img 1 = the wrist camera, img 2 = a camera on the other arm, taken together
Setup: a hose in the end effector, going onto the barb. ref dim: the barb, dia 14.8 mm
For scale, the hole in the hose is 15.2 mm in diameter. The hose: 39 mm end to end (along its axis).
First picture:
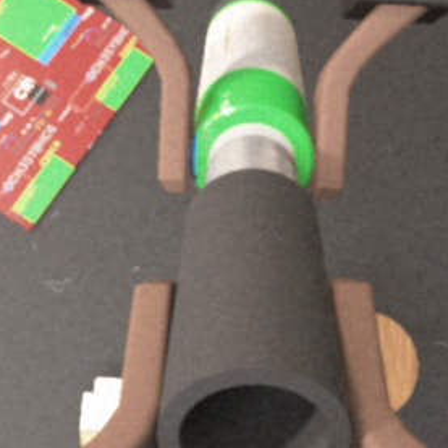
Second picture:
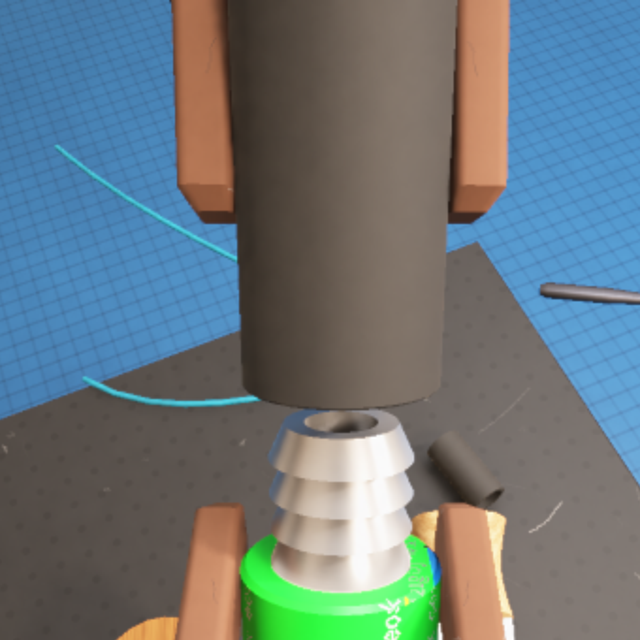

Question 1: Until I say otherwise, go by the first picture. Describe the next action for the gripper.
It's lined up and straight, so push it straight on.
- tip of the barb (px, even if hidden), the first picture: [252, 211]
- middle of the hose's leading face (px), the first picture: [252, 225]
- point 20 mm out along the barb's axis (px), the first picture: [252, 294]
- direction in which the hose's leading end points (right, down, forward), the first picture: [0.00, -0.53, 0.85]
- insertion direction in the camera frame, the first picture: [0.00, -0.53, 0.85]
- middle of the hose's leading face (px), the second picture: [341, 384]
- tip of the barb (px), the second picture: [341, 421]
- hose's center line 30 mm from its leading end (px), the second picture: [342, 47]
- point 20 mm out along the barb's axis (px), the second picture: [342, 213]
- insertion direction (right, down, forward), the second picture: [0.00, 0.95, 0.32]
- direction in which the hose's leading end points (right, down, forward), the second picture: [0.00, 0.95, 0.33]
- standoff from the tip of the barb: 3.8 mm
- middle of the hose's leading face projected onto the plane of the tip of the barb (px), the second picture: [341, 421]
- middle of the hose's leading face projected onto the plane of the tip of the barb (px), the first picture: [252, 211]

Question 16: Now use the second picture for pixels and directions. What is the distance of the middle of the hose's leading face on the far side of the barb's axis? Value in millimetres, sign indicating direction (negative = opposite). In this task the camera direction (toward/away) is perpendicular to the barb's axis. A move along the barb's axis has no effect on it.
+0.1

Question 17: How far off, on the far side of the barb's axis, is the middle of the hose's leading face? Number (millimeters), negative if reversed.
+0.1
